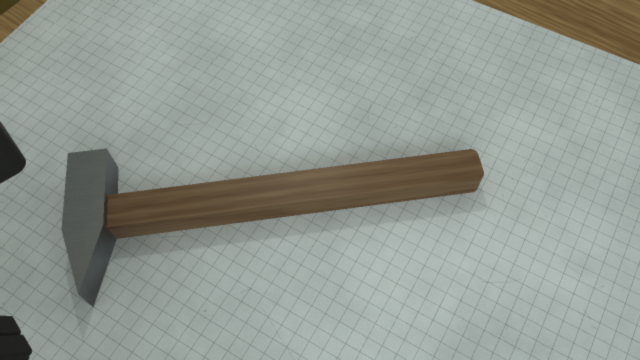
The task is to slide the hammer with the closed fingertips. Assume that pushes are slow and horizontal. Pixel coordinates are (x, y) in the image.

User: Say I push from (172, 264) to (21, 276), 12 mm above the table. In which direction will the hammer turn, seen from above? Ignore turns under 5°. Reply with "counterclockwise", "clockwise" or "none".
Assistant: clockwise
